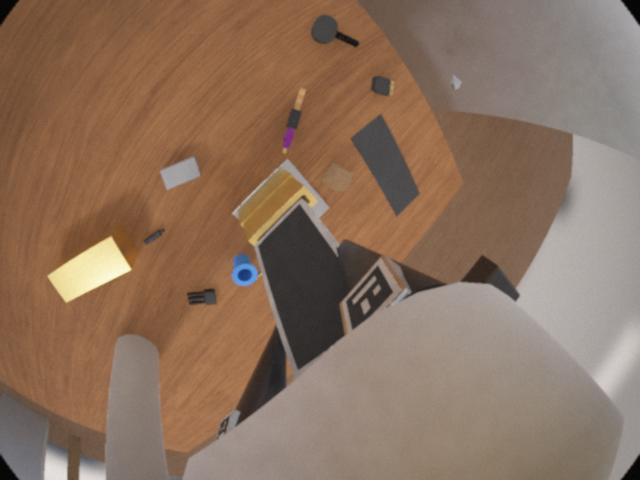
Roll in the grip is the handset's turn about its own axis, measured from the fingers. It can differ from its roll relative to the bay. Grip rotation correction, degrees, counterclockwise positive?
+12°

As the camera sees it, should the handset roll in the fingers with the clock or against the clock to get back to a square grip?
against the clock

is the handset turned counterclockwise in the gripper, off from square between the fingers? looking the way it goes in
no

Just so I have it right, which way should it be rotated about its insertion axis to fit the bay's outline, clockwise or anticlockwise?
Clockwise

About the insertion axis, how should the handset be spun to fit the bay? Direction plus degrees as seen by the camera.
CW 3°

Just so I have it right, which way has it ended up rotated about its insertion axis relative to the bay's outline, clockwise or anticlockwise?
Anticlockwise

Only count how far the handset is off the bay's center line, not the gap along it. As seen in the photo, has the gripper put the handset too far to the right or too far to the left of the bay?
It has put it too far to the left.

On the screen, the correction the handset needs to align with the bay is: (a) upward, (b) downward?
(b) downward

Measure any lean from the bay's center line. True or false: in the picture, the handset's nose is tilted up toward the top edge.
True

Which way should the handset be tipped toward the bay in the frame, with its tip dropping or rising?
dropping

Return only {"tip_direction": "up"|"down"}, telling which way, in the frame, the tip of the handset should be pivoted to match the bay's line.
{"tip_direction": "down"}

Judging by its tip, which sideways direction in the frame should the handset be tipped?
Left
